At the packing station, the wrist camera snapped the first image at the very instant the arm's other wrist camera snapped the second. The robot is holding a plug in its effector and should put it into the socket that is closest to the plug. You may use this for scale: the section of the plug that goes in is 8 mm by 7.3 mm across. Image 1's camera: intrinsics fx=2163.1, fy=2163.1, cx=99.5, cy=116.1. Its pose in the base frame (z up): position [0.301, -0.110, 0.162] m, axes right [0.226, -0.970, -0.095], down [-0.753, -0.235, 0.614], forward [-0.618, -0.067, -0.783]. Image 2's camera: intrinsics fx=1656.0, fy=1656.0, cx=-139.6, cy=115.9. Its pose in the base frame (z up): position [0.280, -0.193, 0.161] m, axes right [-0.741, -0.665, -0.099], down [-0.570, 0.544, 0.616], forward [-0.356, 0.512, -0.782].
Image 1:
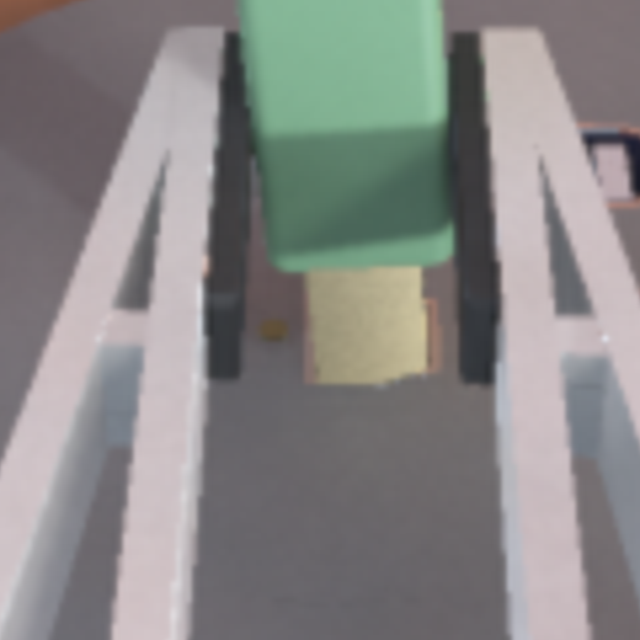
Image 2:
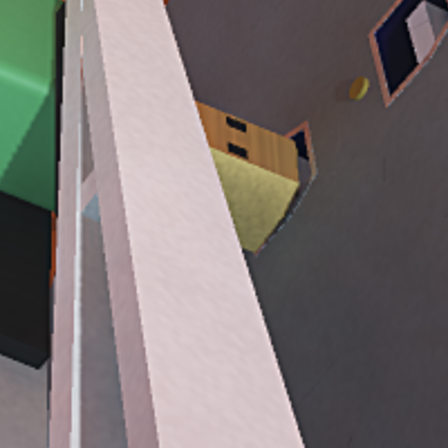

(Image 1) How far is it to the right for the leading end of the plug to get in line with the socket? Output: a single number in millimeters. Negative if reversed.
-0.1
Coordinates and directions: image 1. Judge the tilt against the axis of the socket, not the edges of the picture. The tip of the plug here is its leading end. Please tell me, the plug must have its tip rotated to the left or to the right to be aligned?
To the left.
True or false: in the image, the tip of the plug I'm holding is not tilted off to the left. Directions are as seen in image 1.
True
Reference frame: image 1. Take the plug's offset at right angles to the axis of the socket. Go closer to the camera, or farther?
Farther.
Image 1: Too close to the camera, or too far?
Too close.
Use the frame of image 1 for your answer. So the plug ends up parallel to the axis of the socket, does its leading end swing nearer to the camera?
No
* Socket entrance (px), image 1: [371, 334]
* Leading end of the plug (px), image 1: [372, 346]
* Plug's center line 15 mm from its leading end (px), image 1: [357, 169]
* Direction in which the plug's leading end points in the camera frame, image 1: [0.13, 0.82, 0.56]
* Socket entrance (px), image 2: [280, 182]
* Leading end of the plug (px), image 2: [277, 193]
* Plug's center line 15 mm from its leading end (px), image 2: [114, 127]
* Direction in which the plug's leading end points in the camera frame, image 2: [0.92, 0.37, 0.10]
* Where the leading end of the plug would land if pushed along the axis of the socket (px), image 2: [283, 196]
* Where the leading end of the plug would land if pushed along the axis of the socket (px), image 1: [372, 352]
